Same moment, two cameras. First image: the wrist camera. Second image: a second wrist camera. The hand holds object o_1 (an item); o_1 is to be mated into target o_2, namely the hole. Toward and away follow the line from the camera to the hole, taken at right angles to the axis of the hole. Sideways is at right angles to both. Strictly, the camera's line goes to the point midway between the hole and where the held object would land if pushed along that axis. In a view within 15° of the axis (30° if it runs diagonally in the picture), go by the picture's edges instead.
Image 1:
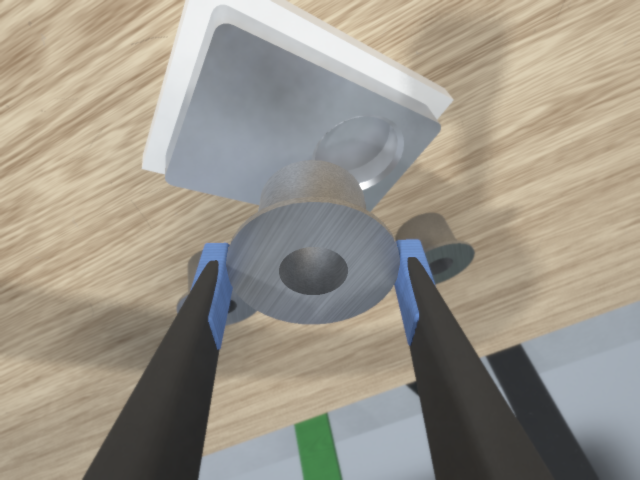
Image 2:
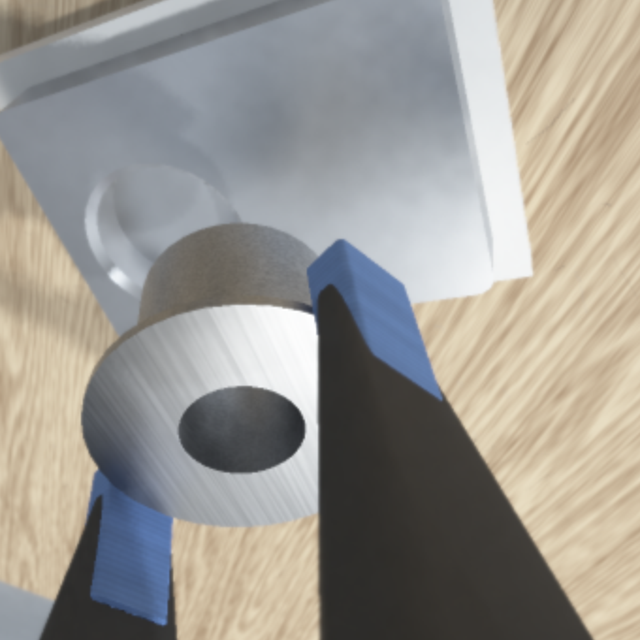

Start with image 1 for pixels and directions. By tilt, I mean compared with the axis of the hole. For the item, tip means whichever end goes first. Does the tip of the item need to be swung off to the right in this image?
No.

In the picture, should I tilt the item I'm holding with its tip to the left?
Yes

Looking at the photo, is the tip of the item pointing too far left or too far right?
It's pointing too far right.

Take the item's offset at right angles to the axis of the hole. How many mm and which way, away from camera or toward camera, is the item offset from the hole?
19 mm toward the camera.

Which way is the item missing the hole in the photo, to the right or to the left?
It's missing it to the left.

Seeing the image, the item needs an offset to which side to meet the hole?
The right

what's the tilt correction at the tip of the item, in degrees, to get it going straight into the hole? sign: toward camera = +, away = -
+14.1°

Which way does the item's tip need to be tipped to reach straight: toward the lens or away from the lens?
Toward the lens, by 14.1°.
